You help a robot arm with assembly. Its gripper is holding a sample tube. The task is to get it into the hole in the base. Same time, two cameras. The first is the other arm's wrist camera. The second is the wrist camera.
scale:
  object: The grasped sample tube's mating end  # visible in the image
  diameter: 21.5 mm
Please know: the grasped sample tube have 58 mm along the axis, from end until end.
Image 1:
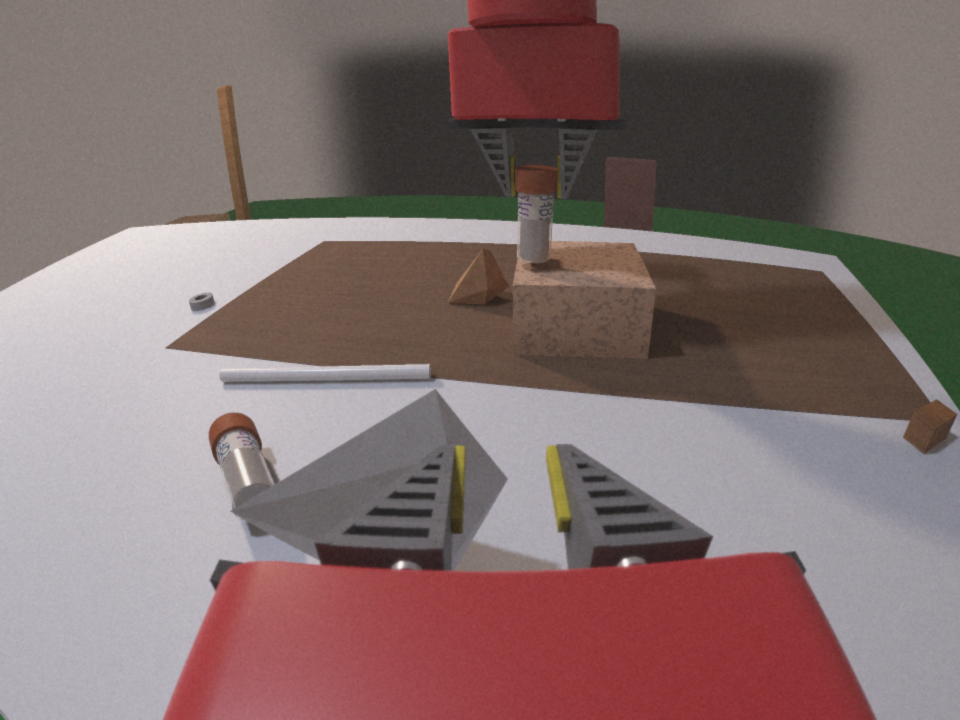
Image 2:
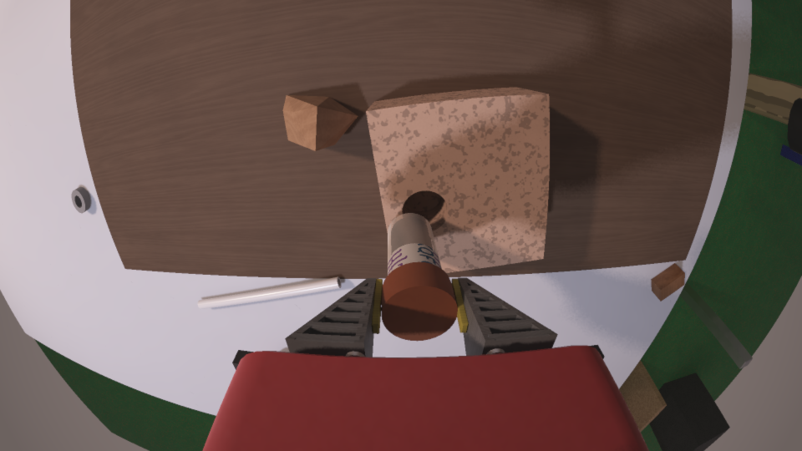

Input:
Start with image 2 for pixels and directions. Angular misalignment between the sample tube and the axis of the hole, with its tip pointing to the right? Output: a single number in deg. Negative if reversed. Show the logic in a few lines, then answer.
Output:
Tip at (409, 232)
50 mm back along its center line: (418, 300)
If it were straight, that would be at (412, 299)
The difference has a component of 5.0 px to the right
At about 2.83 px/mm, that's 5.0 / 2.83 = 1.8 mm
Its back end leans asin(1.8 / 50) = 2° that way, so its tip points to the left
Answer: -2
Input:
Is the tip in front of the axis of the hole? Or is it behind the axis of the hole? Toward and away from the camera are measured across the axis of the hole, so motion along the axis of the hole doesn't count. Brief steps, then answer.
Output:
Image 2: tip at (409, 232), hole at (425, 212)
Image 1: tip at (533, 258), hole at (547, 263)
Let g be the gap along the axis, d the offset away from image 2's camera, and s the offset to the right in image 2
s ≈ -8.5 mm
In image 2 it looks 8.3 mm out along the axis: 0.43 g + 0.9 d + 0.06 s = 8.3
In image 1 it looks 3.4 mm out along the axis: 0.94 g - 0.33 d - 0.01 s = 3.4
Solving: g = 6.0 mm, d = 6.9 mm
Answer: behind
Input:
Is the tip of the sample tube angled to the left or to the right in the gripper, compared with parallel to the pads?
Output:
left
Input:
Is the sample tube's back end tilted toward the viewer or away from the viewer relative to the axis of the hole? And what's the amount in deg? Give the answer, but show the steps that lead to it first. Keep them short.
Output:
If it were straight, the sample tube would be seen about 28° from end-on
It's seen about 29° from end-on
Its back end leans 29 - 28 = 1° away from the viewer, so its tip points toward the viewer
Answer: away, 1°
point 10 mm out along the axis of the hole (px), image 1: (547, 249)
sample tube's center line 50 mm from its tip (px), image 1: (536, 181)
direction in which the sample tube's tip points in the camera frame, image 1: [0.01, 0.86, 0.51]
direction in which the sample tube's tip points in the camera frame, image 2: [-0.04, -0.47, 0.88]
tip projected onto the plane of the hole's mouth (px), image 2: (409, 226)
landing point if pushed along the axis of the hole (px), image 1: (534, 267)
